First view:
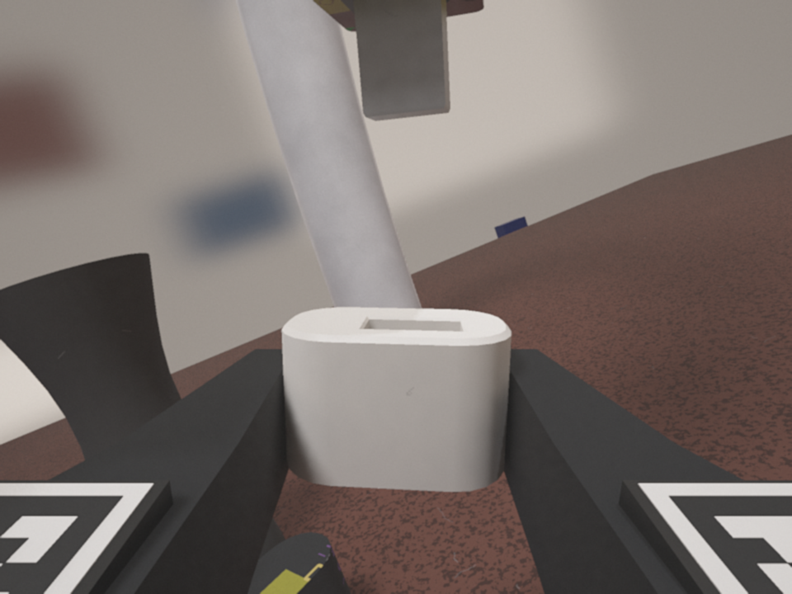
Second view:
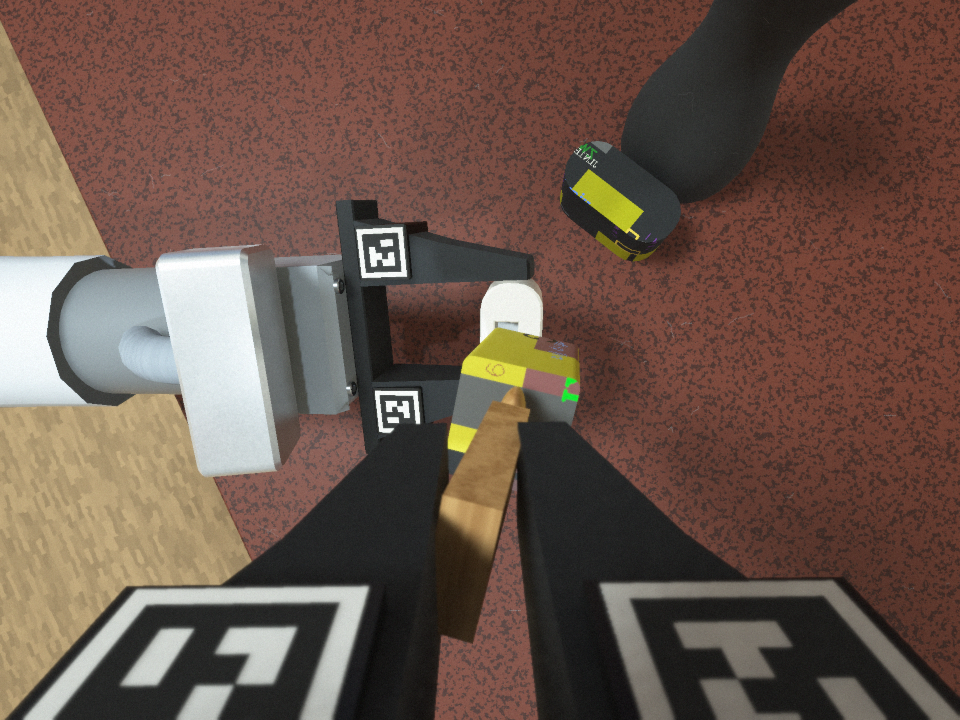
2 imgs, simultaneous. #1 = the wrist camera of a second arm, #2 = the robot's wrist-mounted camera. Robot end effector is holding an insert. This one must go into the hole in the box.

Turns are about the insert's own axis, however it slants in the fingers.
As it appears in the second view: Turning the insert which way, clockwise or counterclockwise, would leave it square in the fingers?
counterclockwise
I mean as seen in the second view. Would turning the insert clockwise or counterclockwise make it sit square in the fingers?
counterclockwise
